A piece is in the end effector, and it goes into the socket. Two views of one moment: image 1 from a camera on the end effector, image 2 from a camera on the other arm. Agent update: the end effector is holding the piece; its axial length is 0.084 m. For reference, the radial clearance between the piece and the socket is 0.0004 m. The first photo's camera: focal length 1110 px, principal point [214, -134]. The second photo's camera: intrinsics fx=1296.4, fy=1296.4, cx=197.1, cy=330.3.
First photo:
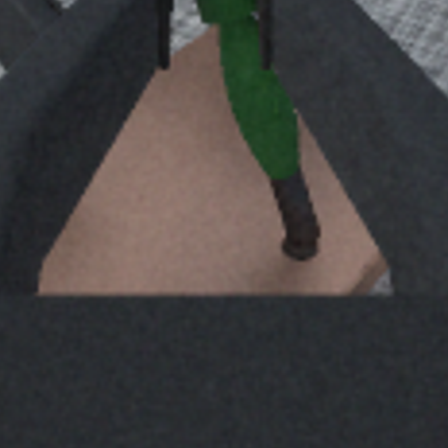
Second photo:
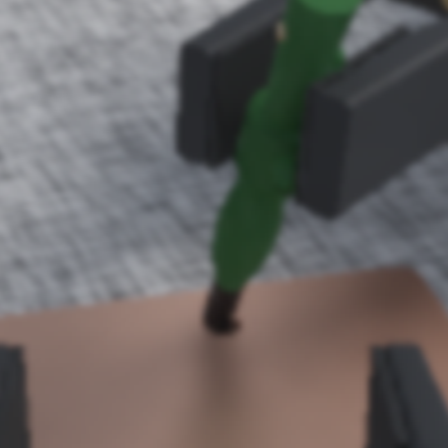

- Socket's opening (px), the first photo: [300, 246]
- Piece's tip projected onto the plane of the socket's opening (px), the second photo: [216, 324]

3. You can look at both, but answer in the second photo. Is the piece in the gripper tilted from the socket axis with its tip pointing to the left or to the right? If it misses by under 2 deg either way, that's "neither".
Left

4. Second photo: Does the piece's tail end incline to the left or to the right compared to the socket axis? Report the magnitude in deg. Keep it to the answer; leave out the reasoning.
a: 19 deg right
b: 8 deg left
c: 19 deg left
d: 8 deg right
d
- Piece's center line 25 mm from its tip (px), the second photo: [242, 242]
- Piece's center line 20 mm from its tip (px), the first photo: [274, 142]
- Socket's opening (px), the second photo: [223, 324]
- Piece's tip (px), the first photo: [305, 237]

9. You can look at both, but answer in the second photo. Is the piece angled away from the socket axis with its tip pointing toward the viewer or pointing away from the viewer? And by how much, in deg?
Away, 19 deg

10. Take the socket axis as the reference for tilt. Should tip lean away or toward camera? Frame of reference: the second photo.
toward
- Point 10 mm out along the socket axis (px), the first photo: [302, 203]
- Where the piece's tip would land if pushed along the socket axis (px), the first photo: [305, 242]
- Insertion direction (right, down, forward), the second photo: [-0.05, 0.78, 0.62]
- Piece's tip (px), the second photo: [216, 319]
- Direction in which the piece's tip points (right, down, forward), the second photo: [-0.17, 0.52, 0.84]
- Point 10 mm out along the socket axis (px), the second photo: [226, 281]
